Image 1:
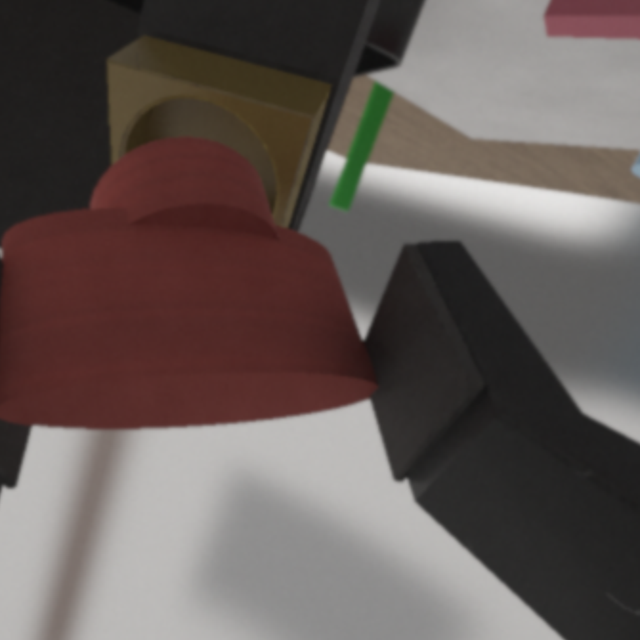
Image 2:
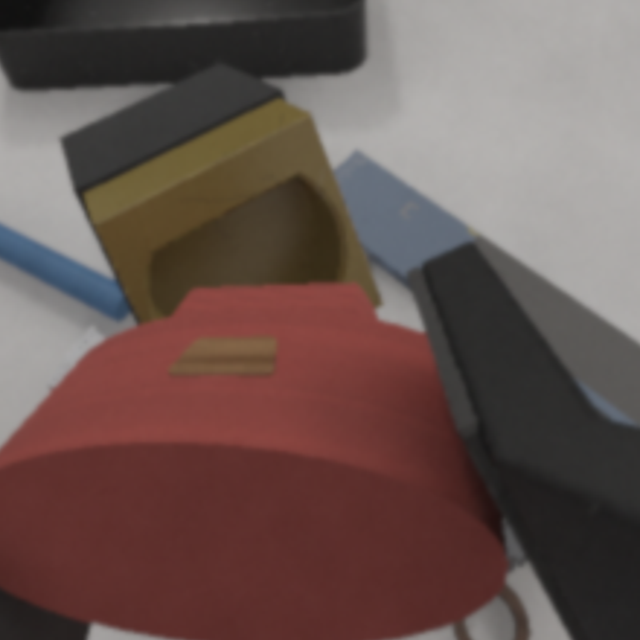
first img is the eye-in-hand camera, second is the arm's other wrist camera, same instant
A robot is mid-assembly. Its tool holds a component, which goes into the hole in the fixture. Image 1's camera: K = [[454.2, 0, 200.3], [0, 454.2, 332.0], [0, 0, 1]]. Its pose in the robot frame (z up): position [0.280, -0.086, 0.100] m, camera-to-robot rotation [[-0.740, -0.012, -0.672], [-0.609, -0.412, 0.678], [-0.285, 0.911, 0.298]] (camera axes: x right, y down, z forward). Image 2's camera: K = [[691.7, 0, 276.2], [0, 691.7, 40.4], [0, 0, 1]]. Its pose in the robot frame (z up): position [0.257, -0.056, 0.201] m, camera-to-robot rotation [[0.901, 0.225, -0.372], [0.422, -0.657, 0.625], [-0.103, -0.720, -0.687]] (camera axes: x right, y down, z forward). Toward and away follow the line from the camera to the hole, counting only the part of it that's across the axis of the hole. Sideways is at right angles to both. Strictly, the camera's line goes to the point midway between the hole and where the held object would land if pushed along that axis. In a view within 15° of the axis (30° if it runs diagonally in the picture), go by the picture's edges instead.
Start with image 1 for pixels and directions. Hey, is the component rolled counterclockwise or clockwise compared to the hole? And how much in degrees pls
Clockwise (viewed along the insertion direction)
clockwise, 14 degrees
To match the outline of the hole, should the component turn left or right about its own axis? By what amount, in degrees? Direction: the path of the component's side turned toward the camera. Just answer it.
left, 14 degrees
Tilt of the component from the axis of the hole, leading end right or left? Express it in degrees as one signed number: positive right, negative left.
-33
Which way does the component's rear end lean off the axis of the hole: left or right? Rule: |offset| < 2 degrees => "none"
right
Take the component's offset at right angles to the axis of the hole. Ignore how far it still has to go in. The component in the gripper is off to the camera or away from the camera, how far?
To the camera, 4.7 mm.
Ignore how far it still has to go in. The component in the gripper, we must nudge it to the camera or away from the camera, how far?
Away from the camera, 4.7 mm.
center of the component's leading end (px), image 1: (177, 206)
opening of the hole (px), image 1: (195, 186)
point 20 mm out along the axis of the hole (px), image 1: (151, 244)
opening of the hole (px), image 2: (251, 268)
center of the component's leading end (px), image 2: (283, 339)
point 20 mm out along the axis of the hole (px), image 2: (300, 328)
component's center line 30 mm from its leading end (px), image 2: (216, 500)
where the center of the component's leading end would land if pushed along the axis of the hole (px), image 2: (251, 297)
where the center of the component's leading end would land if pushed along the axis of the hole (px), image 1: (206, 168)
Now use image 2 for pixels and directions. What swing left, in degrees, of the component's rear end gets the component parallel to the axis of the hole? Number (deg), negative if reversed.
-28
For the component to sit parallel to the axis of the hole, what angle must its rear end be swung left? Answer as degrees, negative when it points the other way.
-28
